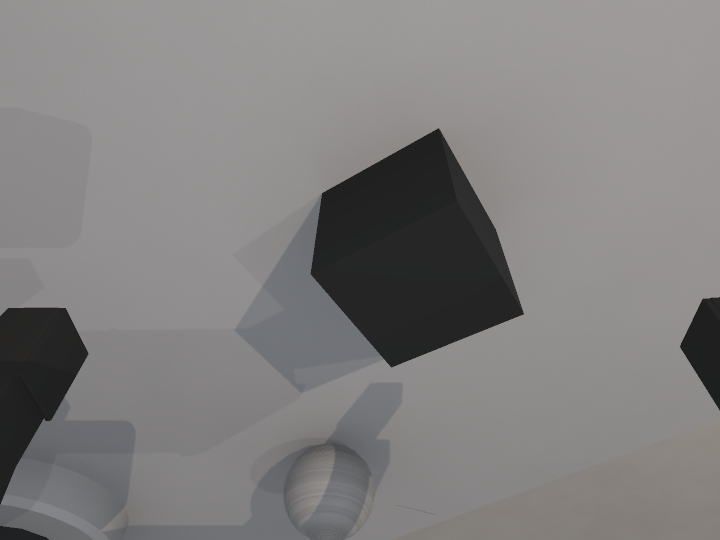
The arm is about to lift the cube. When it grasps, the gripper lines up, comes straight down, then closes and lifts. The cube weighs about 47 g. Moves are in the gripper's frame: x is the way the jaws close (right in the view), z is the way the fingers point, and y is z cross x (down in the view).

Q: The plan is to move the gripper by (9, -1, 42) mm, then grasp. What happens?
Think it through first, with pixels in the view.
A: Open fingertips: (187, 202) and (644, 192)
Their height above the table: 25 mm
Way in: clear.
The fingers overlap it by 13 mm from their tips.
They meet a corner or a slope.
That's too steep for friction to hold.
Answer: It slips out as the fingers close.

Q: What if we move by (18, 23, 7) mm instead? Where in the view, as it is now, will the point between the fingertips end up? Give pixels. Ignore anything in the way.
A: (463, 382)

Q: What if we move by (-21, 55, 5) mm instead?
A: (296, 474)
